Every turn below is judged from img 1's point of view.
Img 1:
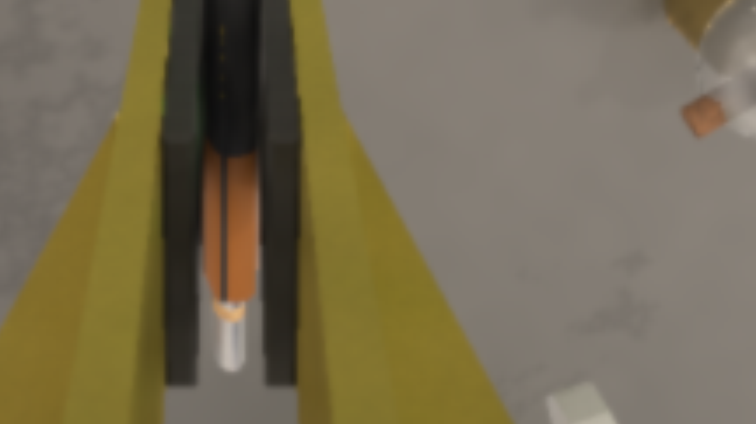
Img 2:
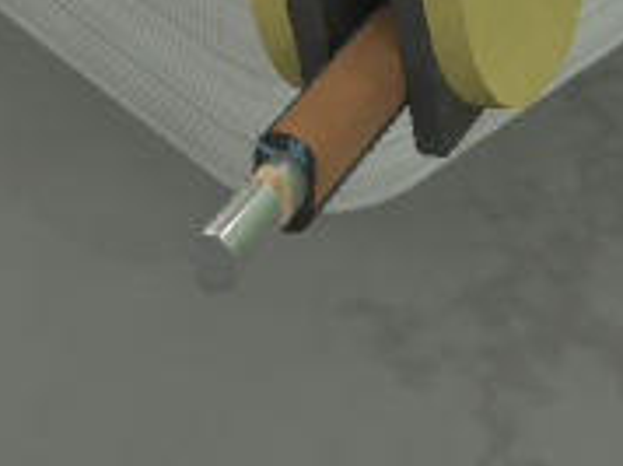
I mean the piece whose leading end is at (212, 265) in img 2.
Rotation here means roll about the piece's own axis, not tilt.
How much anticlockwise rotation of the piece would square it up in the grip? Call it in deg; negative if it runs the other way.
-17
